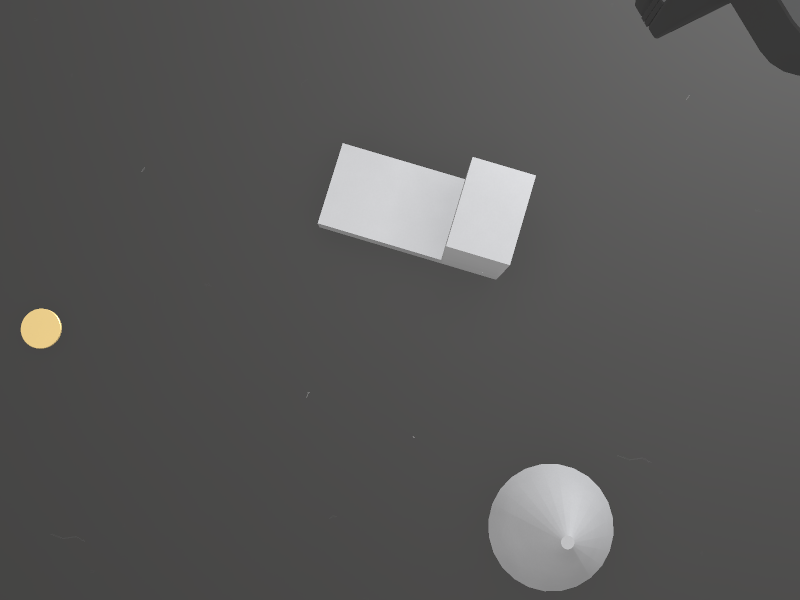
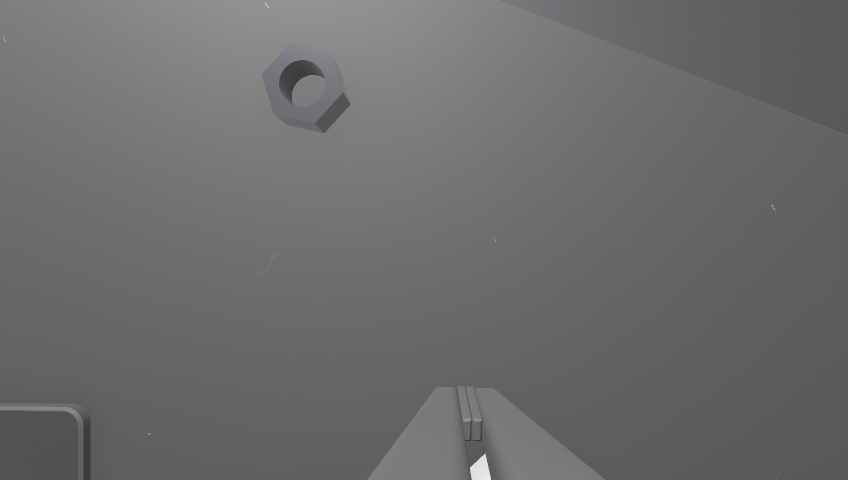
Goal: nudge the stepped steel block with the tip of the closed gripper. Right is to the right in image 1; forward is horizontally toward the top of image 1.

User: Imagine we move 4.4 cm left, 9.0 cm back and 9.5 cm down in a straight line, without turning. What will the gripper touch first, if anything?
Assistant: The stepped steel block
